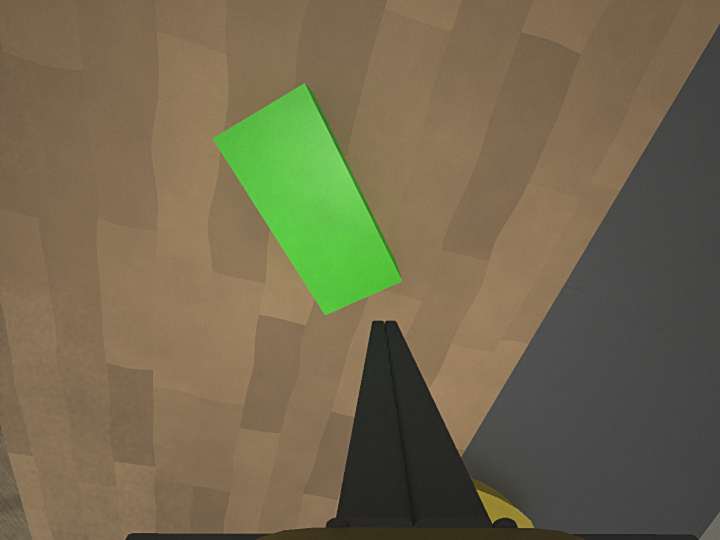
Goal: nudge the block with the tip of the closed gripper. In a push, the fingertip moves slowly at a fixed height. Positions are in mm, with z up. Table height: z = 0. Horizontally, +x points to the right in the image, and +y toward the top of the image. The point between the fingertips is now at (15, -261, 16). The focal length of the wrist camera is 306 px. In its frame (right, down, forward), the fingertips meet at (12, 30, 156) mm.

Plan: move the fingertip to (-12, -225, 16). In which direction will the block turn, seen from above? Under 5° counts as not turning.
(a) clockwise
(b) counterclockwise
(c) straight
a

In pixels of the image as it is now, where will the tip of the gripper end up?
(329, 263)

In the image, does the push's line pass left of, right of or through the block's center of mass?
Left of it

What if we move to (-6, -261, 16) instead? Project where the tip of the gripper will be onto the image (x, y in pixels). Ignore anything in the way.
(343, 328)

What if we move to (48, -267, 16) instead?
(447, 338)

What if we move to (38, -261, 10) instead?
(427, 322)

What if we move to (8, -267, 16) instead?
(371, 337)
